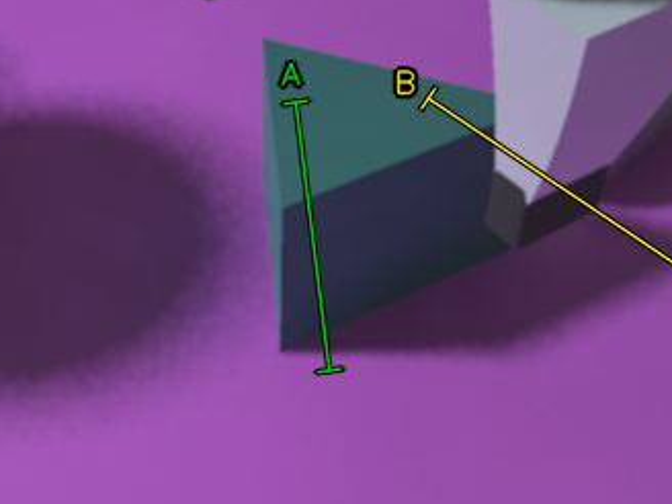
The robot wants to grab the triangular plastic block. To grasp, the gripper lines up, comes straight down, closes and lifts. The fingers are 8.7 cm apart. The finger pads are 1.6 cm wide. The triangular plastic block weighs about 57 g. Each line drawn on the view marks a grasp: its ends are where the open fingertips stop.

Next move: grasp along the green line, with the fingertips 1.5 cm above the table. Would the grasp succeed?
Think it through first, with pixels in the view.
Open fingertips: (295, 102) and (329, 370)
Way in: clear.
The fingers overlap it by 2.5 cm from their tips.
Width at the pads: 5.7 cm
Once gripped, the pads press on it about 5° from head-on.
Weight: about 57 g
Center of mass: (356, 188), 1.1 cm horizontally from the middle of where it's gripped
The pads can hold that.
Answer: Yes.
